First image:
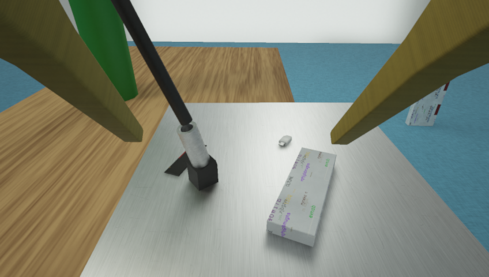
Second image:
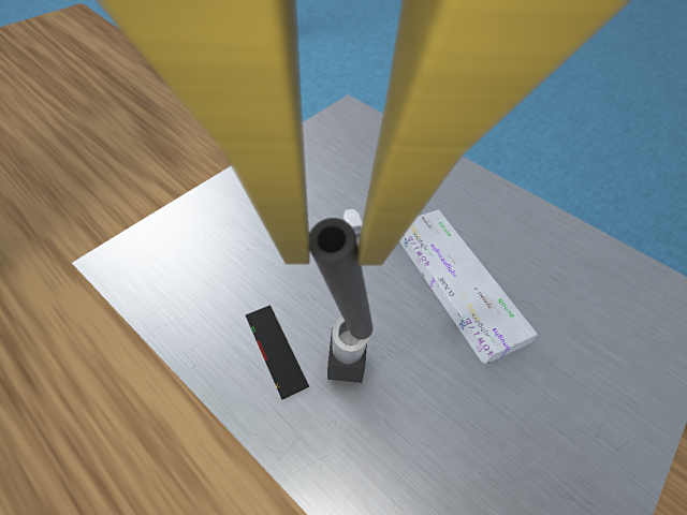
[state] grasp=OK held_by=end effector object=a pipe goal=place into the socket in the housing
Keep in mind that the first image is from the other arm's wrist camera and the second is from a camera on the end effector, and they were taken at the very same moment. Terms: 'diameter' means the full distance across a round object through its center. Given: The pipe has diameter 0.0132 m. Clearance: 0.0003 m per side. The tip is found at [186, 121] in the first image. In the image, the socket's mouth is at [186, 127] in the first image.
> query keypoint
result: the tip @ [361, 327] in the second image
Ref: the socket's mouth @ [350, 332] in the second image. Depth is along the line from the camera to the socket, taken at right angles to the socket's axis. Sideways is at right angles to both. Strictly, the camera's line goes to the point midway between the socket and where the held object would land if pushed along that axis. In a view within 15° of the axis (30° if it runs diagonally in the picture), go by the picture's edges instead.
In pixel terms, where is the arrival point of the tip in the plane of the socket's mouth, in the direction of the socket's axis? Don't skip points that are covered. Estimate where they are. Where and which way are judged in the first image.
[189, 129]
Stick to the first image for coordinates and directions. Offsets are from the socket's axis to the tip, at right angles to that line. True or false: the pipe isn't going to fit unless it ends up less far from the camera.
False
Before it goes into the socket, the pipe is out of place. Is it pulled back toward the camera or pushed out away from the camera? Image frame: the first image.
Pulled back
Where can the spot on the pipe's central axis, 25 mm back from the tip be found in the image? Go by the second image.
[358, 319]
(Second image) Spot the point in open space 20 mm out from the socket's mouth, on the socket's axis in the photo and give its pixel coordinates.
[352, 324]
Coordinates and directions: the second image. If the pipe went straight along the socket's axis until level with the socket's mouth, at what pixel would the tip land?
[360, 331]
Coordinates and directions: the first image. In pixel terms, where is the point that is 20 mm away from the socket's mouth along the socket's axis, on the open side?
[179, 111]
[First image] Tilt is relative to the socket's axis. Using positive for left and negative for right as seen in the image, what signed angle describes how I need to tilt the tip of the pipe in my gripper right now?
5°
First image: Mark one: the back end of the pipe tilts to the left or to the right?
left
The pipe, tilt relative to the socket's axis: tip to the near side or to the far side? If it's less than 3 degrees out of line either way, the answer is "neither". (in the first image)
Near side
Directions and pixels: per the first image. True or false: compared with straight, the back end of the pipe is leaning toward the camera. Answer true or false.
false
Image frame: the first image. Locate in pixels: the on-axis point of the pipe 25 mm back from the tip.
[175, 100]
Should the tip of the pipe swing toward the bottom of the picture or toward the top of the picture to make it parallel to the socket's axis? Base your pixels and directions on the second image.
Down
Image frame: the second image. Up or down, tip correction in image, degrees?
Down 3°
